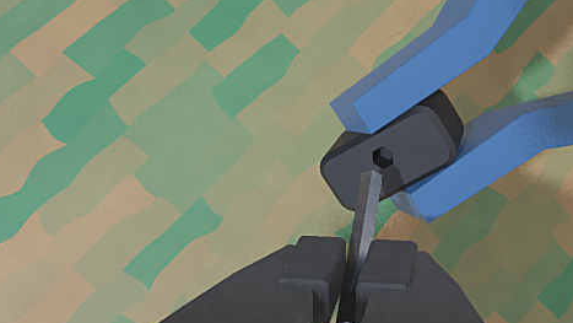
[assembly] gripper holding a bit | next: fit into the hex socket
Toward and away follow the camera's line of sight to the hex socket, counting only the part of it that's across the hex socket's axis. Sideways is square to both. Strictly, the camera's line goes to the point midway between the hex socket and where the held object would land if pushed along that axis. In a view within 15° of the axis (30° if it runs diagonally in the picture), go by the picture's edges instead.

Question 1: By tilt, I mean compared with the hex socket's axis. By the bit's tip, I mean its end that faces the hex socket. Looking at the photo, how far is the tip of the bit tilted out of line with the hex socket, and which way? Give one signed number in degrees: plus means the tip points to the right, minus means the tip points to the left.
-15°
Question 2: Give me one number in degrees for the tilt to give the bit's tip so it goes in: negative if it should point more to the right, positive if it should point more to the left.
-15°
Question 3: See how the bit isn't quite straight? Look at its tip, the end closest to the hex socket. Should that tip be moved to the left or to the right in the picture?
Right
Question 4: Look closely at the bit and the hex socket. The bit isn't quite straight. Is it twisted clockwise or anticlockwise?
clockwise
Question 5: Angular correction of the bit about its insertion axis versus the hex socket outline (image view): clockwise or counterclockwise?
counterclockwise
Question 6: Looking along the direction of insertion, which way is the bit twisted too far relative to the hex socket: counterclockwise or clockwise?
clockwise
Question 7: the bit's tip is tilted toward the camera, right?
yes
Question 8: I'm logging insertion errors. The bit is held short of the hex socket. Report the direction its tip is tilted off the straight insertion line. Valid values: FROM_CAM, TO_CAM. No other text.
TO_CAM
